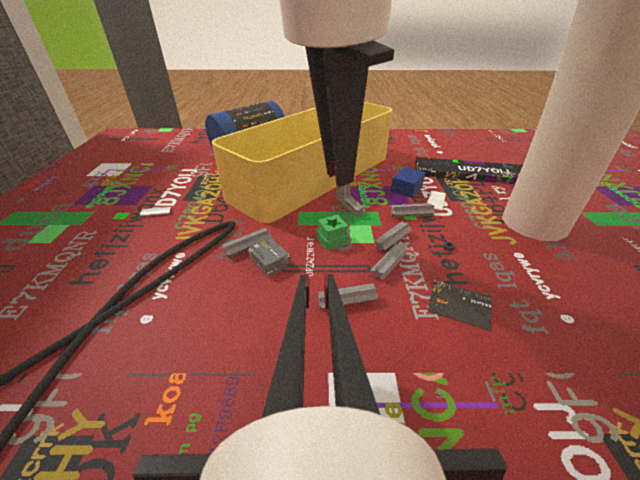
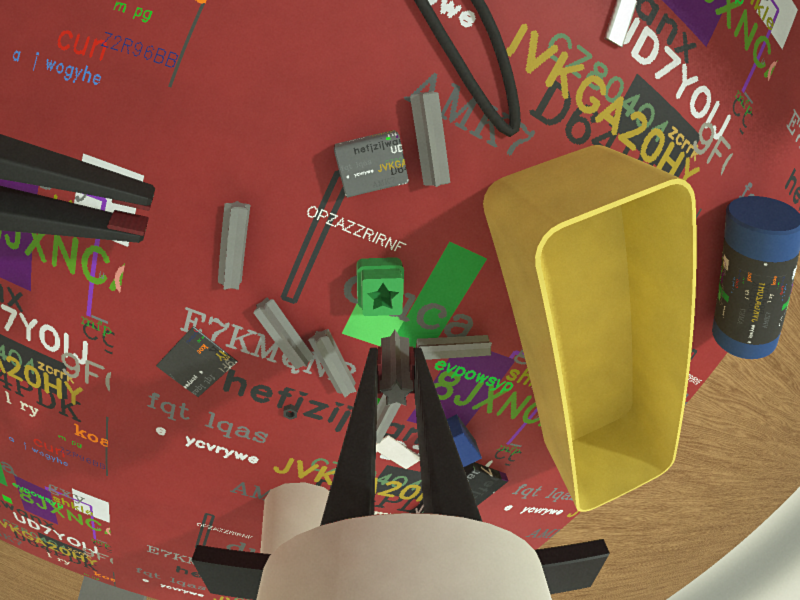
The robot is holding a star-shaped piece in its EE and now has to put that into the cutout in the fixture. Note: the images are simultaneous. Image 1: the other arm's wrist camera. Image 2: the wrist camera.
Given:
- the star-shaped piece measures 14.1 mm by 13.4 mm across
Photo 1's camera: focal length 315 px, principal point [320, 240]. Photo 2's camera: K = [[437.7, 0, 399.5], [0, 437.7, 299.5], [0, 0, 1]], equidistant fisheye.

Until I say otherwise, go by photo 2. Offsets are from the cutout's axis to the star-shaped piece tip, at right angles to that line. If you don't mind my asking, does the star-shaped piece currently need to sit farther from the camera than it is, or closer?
closer
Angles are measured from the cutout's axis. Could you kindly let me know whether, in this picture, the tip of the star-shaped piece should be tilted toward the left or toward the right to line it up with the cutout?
The tip should be tilted toward the left.
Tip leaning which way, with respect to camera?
Away from the camera.
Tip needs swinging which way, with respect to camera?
Toward the camera.
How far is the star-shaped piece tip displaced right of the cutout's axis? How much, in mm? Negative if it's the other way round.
1.4
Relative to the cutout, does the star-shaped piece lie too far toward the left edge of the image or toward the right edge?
It lies too far toward the right edge.
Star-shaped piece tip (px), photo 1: [343, 197]
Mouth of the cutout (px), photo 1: [332, 222]
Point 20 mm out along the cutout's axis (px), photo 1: [333, 205]
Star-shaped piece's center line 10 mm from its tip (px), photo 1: [342, 189]
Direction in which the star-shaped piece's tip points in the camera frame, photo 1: [0.07, 0.68, 0.73]
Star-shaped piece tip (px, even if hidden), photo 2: [394, 341]
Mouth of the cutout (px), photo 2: [382, 297]
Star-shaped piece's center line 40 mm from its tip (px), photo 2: [396, 384]
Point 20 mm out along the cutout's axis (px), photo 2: [386, 317]
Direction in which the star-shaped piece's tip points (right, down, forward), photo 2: [-0.02, -0.38, 0.93]
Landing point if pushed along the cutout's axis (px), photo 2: [389, 316]
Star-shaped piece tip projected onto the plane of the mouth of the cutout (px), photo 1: [342, 217]
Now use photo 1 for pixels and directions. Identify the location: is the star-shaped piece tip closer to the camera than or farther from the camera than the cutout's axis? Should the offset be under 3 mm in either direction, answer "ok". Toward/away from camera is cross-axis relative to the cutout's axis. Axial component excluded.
Farther
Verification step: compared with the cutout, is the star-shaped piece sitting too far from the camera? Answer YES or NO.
YES
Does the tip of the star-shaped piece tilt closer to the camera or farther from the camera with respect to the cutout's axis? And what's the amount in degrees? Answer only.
Farther, 10°
